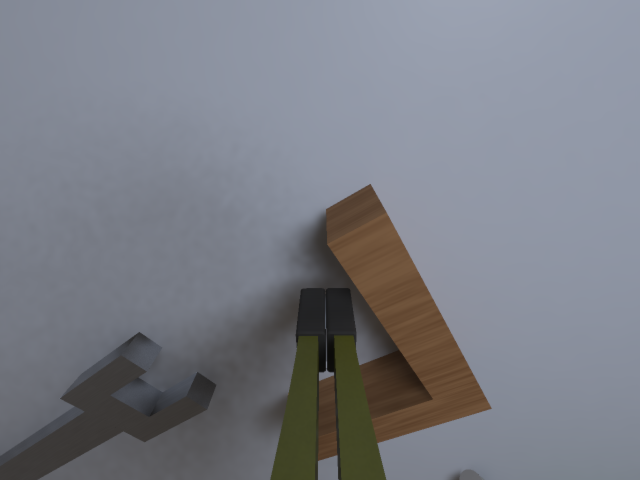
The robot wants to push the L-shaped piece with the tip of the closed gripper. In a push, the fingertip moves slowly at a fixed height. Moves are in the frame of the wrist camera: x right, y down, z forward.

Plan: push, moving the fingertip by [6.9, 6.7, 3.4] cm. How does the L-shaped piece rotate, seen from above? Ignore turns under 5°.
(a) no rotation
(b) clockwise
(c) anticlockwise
a
